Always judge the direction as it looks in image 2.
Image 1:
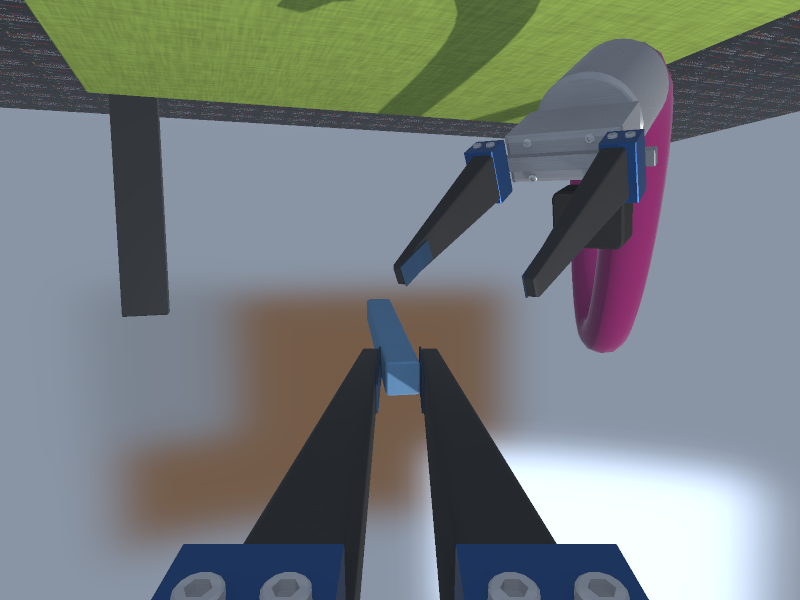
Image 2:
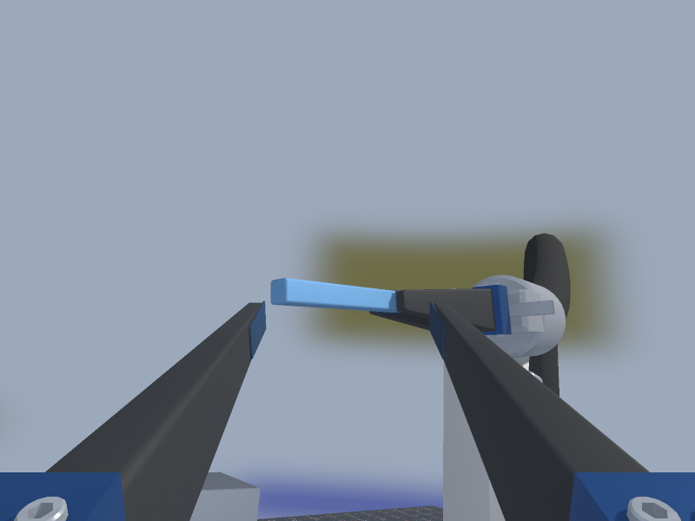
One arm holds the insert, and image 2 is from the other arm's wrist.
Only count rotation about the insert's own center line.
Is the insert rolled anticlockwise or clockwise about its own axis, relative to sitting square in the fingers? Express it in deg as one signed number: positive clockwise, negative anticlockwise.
0
